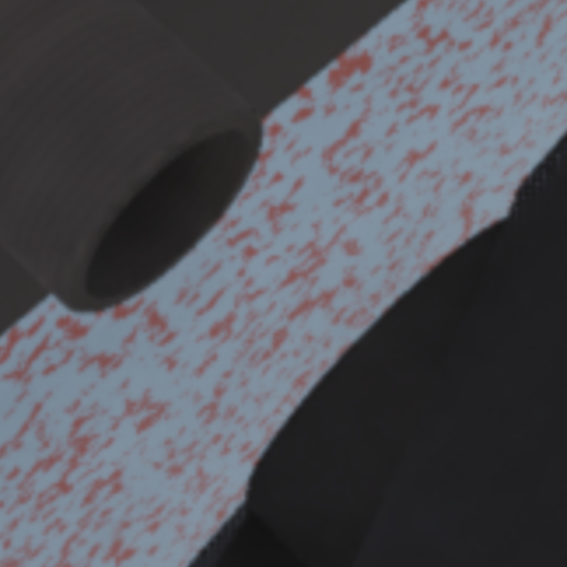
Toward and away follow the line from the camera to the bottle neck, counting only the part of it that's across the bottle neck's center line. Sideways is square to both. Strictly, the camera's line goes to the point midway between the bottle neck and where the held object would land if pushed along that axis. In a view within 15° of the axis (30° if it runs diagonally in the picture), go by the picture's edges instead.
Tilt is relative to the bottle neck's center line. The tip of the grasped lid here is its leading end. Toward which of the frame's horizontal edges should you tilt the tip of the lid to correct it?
Toward the bottom edge

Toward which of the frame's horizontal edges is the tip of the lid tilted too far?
Toward the top edge

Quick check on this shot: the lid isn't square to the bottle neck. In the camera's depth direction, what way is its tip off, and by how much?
Toward the camera, 4°

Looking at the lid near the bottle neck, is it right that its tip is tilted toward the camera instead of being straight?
Yes

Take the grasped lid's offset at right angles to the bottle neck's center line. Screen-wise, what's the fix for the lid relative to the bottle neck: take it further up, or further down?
Take it further down on the screen.

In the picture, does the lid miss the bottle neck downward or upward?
It misses upward in the picture.

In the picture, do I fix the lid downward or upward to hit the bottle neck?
Fix it downward in the picture.

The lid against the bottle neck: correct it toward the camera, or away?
toward the camera
